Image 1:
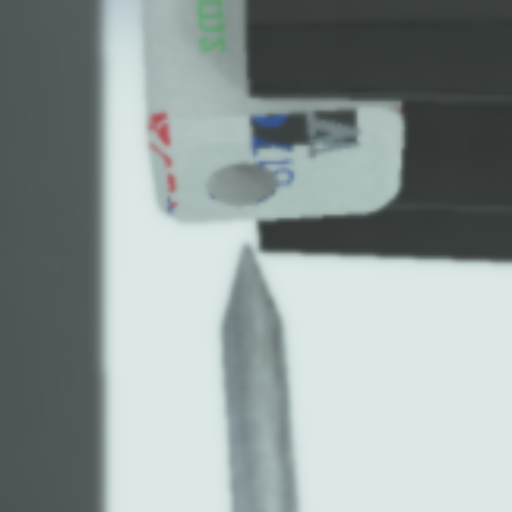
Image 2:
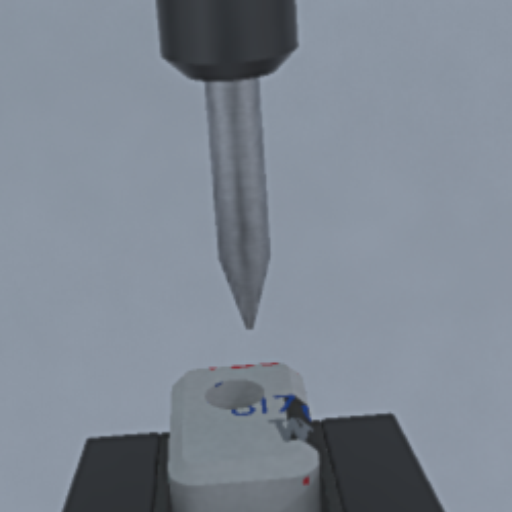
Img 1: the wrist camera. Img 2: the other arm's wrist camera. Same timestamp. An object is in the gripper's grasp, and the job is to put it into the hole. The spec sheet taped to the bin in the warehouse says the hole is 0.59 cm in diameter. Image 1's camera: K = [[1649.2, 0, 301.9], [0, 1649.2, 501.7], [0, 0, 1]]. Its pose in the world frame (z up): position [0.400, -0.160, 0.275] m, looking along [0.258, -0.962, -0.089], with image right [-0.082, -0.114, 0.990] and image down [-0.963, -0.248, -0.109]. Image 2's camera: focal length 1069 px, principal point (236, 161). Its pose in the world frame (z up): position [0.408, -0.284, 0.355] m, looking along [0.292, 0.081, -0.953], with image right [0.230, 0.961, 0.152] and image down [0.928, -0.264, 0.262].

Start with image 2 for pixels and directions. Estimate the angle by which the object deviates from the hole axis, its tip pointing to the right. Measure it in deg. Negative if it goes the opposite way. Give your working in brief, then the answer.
Tip at (249, 328)
30 mm back along its center line: (227, 20)
If it were straight, that would be at (227, 20)
The difference has a component of 0.0 px to the right
At about 11.28 px/mm, that's 0.0 / 11.28 = 0.0 mm
Its rear end leans asin(0.0 / 30) = 0° that way
So: 0
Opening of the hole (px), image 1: (242, 185)
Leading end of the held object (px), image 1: (246, 244)
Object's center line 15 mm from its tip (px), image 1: (258, 415)
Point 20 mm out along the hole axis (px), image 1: (258, 404)
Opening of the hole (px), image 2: (234, 394)
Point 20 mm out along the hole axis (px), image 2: (219, 202)
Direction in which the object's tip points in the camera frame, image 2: [0.07, 0.96, 0.29]
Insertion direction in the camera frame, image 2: [0.07, 0.96, 0.29]
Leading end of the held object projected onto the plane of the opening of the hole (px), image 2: (254, 392)
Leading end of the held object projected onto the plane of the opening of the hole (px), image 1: (241, 170)

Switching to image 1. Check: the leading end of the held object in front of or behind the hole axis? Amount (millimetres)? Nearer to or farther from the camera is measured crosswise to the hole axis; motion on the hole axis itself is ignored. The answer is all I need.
1.9 mm in front

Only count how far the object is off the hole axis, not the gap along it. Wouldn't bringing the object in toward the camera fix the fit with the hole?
No
